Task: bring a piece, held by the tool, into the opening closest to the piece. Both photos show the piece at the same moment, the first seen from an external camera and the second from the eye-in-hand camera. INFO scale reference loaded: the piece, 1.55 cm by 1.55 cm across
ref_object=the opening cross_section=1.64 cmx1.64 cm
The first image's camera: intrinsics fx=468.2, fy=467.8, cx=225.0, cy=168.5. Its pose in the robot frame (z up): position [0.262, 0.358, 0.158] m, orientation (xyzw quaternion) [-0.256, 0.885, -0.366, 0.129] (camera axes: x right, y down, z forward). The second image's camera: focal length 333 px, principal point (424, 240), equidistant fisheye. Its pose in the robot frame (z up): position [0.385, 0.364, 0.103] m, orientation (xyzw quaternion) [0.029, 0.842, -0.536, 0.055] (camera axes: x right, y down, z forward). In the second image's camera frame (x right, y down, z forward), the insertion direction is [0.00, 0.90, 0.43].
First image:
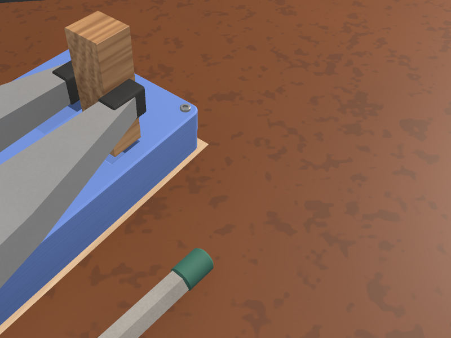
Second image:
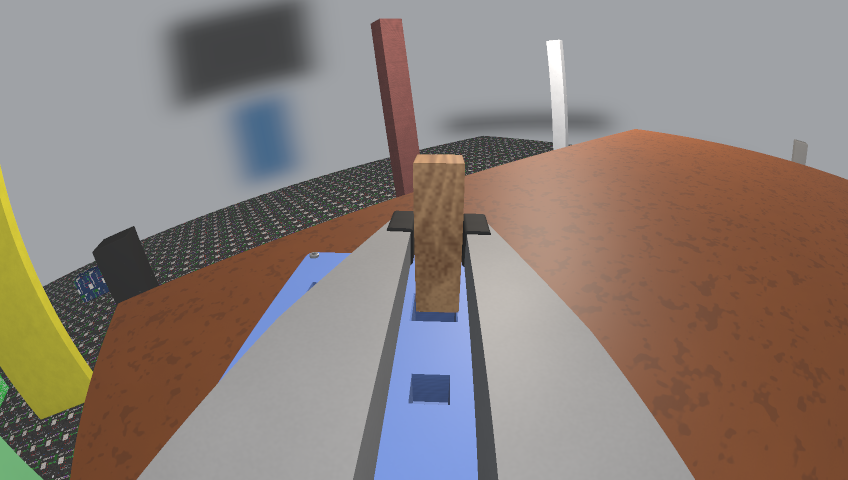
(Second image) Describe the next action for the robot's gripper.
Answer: Shift the piece 1.2 mm left and 1.5 mm towards the camera. Then slide it straight in.
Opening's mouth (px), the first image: (111, 143)
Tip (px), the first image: (115, 139)
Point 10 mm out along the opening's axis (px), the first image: (108, 126)
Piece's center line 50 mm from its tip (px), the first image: (98, 36)
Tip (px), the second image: (437, 300)
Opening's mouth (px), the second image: (434, 307)
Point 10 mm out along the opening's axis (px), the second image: (434, 285)
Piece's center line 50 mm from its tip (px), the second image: (439, 170)
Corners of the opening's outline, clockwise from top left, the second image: (414, 294), (455, 295), (456, 321), (411, 319)
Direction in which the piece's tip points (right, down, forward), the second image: [0.01, 0.91, 0.42]
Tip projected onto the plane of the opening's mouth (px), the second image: (437, 304)
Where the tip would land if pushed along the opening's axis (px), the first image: (115, 142)
